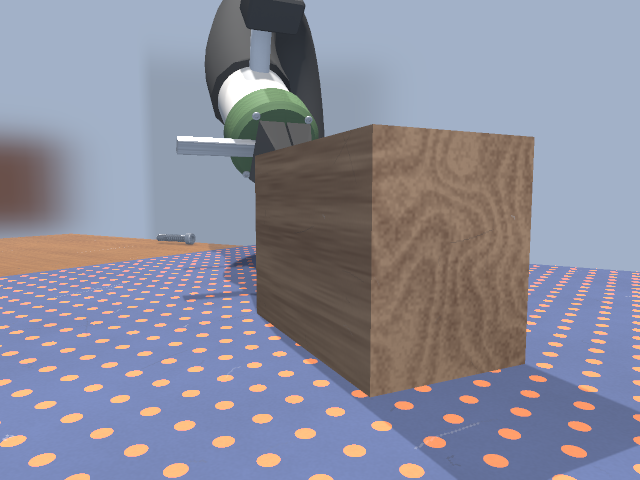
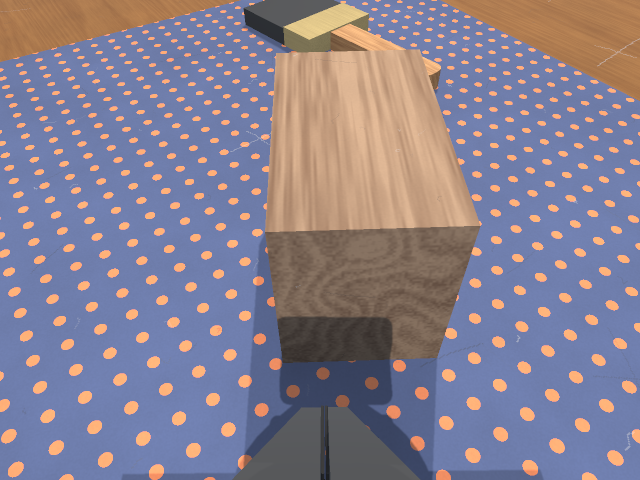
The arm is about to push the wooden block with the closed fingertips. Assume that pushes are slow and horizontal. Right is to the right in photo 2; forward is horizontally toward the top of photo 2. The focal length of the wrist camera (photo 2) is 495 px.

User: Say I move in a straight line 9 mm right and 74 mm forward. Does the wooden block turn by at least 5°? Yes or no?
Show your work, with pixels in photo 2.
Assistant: The push goes from (324, 433) to (351, 206).
In photo 2, it goes mostly up.
The center of mass is at (353, 200). Projected to the push's height, it's at (355, 169).
The push's line passes through the center of mass.
Pushing up, through the center of mass, slides it with almost no turn.
Answer: No

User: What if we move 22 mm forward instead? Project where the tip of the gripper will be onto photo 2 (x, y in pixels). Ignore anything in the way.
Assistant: (324, 347)

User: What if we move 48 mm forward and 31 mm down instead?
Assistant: (324, 326)

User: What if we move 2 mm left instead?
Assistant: (314, 433)

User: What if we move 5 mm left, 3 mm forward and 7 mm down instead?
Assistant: (303, 430)
